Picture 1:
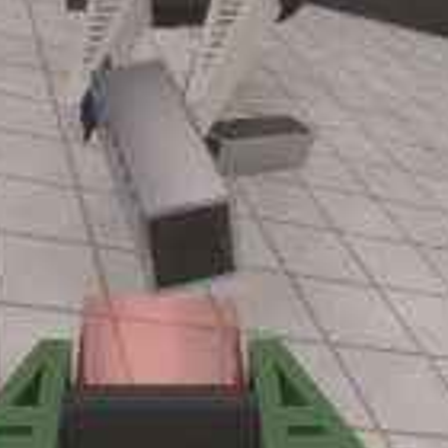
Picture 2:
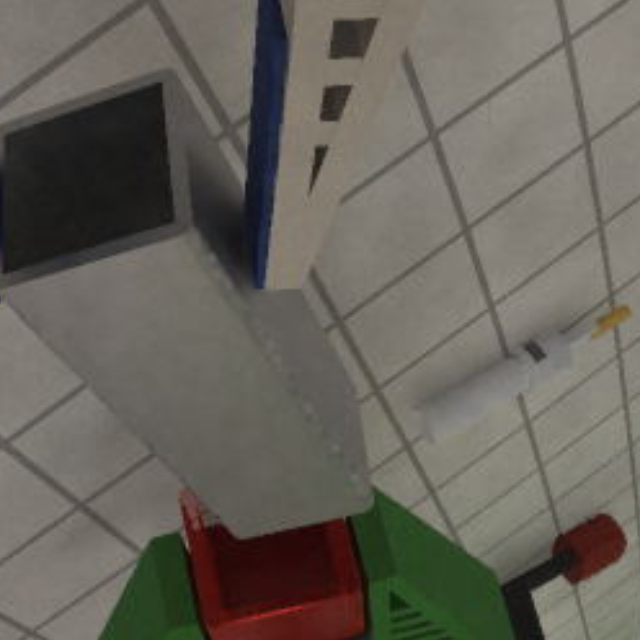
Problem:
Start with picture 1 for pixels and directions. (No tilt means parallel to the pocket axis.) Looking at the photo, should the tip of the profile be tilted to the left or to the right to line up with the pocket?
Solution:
To the left.
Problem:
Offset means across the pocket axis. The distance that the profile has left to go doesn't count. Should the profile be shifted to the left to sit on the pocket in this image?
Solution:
Yes
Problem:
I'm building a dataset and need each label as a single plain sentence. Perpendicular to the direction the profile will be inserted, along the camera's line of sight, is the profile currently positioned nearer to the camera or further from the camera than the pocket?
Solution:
It is positioned nearer to the camera.
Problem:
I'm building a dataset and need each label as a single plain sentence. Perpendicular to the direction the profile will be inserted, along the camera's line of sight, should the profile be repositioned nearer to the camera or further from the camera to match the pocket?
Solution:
It should be repositioned further from the camera.
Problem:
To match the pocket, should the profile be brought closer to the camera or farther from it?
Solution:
Farther
